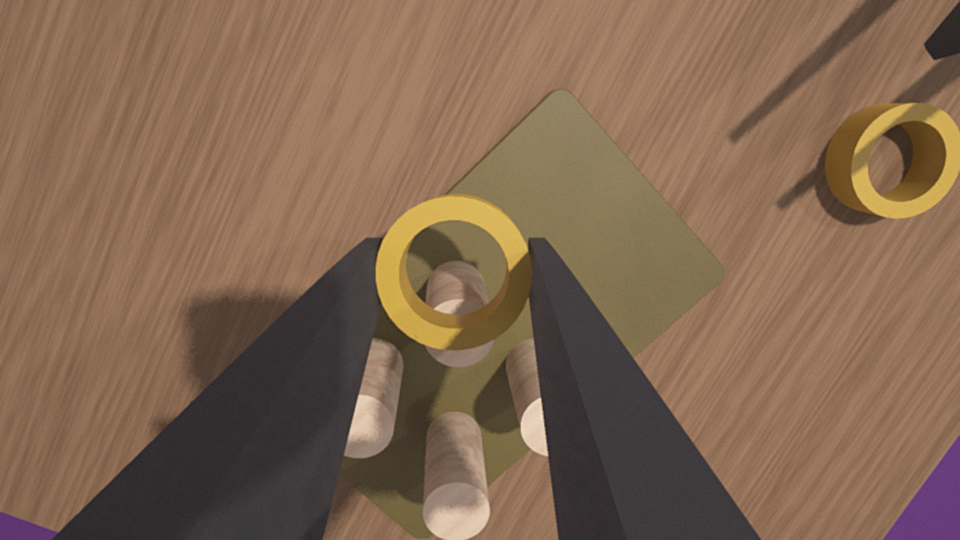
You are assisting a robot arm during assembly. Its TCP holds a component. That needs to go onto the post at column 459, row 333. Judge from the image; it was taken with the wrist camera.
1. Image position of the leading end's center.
[456, 265]
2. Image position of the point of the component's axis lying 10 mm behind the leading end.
[454, 271]
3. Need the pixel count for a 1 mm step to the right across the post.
3.5
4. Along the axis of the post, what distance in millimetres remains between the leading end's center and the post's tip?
5.1 mm
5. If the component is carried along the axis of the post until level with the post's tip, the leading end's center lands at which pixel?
[455, 260]
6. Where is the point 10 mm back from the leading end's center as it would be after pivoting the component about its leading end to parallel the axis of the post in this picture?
[457, 274]
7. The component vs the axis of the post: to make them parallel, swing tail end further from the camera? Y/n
Yes
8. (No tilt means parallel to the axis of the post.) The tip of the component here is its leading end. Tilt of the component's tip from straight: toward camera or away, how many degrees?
Away, 5°
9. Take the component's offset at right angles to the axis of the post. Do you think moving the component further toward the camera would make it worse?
Yes
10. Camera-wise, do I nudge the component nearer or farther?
farther
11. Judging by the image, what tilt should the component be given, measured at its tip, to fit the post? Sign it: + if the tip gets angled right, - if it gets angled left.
-3°
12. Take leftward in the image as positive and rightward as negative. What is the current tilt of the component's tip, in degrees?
-3°
